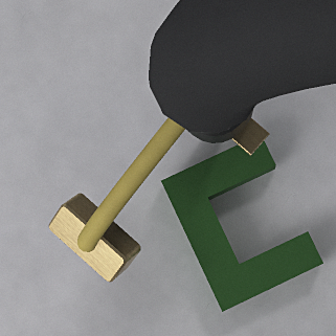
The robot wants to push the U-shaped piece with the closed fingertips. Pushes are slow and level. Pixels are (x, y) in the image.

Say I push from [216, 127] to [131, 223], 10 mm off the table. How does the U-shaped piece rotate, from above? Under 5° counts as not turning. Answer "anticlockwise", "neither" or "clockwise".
anticlockwise
